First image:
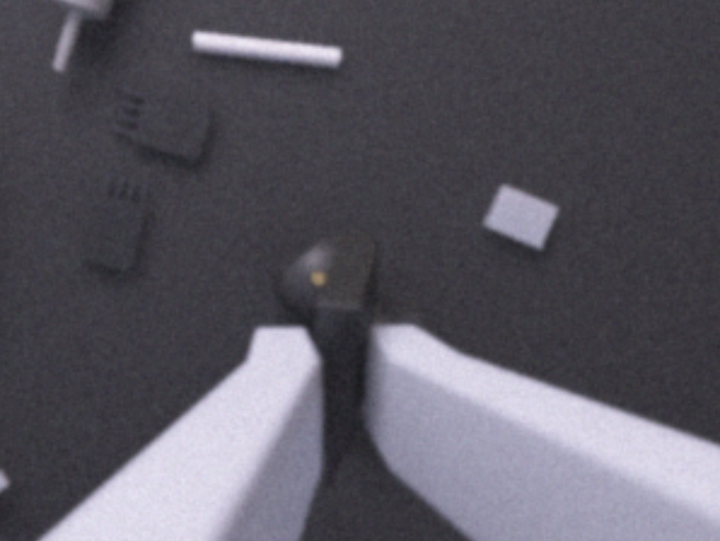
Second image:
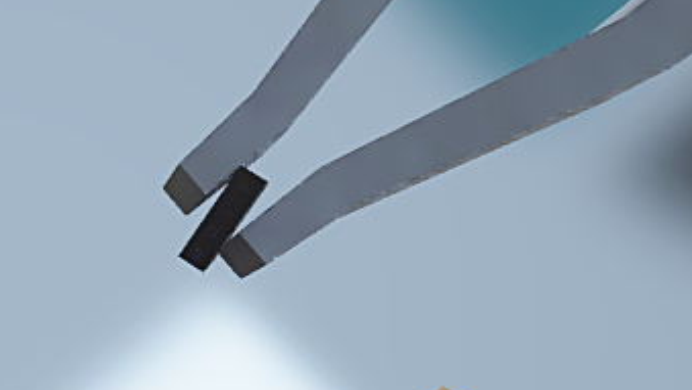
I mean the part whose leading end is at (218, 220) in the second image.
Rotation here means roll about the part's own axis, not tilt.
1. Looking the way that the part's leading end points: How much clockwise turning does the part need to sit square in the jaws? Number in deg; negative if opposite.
-16

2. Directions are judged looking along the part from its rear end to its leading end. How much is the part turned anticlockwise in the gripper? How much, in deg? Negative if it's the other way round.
-16

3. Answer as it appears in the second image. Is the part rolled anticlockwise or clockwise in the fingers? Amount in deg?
16 degrees anticlockwise

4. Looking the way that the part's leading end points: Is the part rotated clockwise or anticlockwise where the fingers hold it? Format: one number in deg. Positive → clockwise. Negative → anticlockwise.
+16
